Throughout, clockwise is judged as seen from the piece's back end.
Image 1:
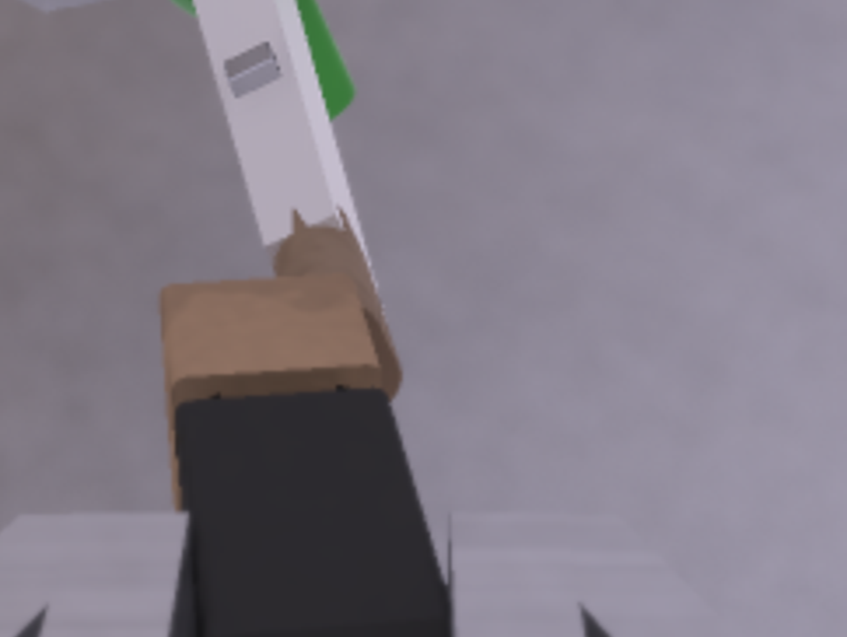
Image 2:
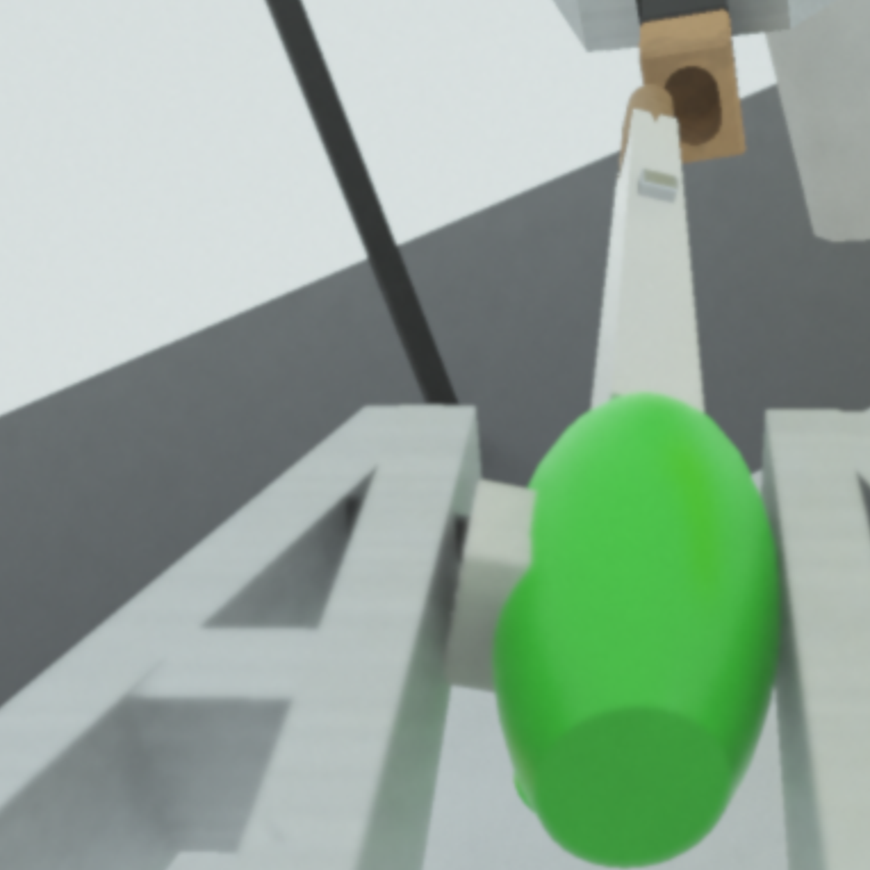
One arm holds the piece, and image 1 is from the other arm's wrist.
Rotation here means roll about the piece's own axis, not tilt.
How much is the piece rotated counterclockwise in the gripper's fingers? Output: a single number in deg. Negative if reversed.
-13

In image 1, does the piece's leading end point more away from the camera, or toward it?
toward
